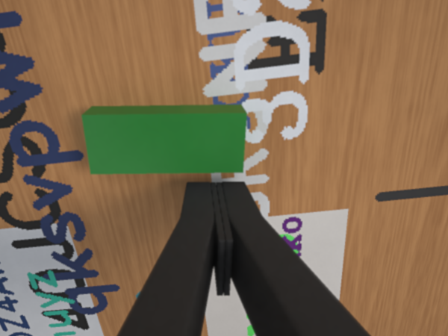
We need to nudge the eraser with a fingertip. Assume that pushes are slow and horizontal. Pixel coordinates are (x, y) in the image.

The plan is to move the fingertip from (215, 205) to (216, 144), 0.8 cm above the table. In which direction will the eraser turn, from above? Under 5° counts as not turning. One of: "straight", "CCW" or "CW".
CCW
